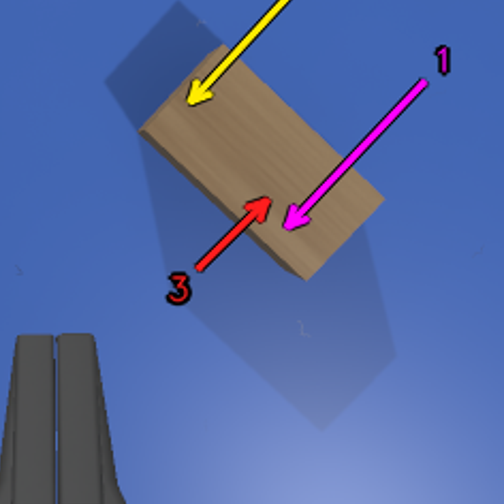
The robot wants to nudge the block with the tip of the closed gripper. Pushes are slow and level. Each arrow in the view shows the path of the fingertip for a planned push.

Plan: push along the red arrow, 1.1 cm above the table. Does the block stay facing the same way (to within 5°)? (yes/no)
no
